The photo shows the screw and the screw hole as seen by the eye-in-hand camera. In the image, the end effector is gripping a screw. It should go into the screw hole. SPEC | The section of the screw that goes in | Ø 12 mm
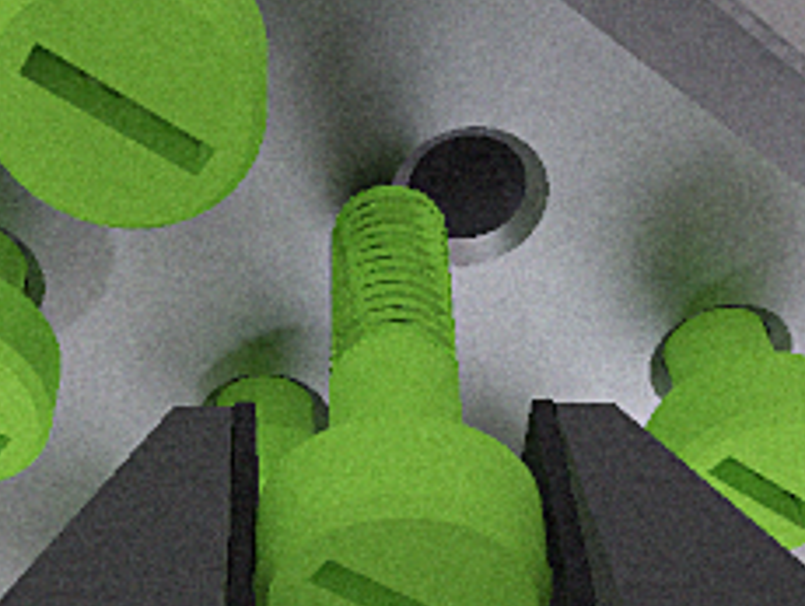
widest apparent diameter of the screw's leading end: 112 px
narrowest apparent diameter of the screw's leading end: 95 px
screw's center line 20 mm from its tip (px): (393, 359)
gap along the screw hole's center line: 2.2 mm
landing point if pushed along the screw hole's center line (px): (388, 220)
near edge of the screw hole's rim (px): (463, 146)

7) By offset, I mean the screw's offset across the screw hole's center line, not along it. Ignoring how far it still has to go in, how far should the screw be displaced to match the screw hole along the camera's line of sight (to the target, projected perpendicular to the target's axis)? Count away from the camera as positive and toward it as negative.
-1.0 mm

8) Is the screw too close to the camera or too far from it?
Too far
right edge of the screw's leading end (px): (445, 225)
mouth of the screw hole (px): (468, 199)

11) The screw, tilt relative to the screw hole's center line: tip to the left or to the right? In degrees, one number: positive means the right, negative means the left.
+2

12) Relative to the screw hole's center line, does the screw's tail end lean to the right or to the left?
left
